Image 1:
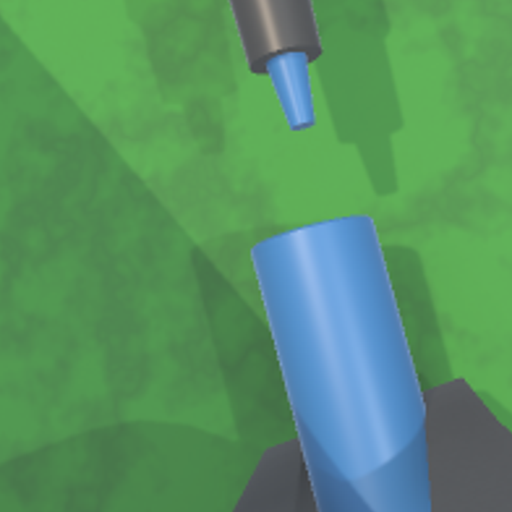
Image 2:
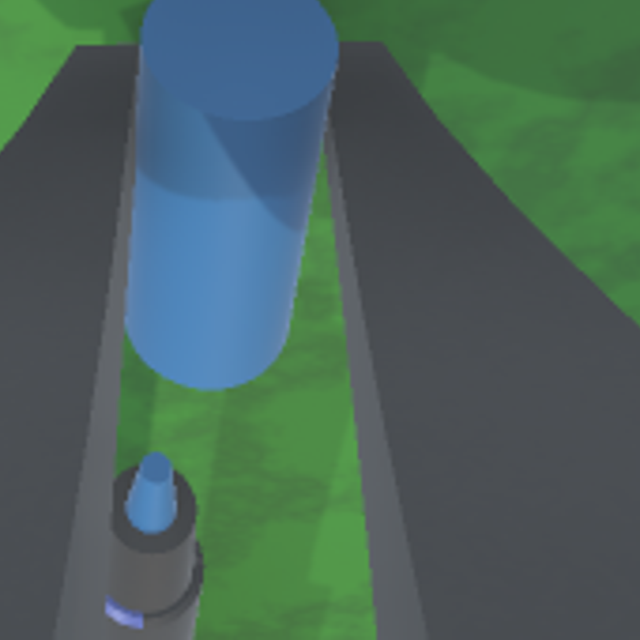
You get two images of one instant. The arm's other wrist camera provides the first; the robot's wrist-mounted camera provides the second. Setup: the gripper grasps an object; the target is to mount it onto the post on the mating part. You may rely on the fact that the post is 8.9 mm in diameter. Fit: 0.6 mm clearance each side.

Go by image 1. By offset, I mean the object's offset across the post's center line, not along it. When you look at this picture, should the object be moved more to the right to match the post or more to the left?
right
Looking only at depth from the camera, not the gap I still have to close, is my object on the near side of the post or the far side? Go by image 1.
It's on the far side.
